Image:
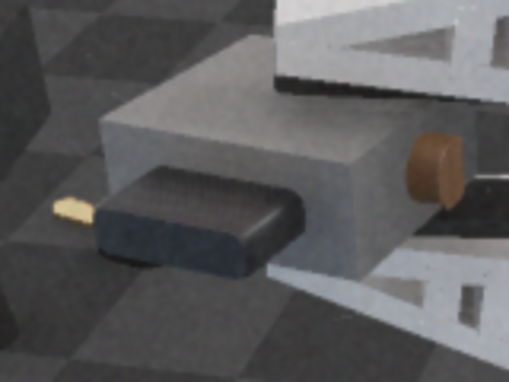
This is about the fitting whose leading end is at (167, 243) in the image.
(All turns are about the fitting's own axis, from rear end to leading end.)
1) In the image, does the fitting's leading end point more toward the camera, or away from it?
Toward
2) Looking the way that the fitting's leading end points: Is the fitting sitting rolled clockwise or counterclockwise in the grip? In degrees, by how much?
Clockwise, 11°
